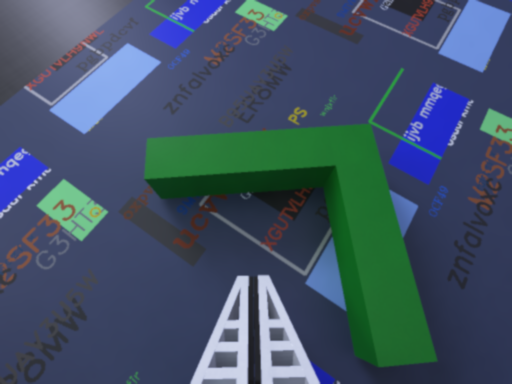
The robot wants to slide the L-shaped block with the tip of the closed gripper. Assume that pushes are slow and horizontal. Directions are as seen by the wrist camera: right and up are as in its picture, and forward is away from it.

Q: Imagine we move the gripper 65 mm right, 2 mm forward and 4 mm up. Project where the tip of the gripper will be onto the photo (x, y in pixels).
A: (424, 272)

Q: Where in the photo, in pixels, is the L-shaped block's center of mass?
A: (303, 199)

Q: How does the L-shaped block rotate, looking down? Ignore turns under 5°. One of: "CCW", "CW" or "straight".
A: CCW
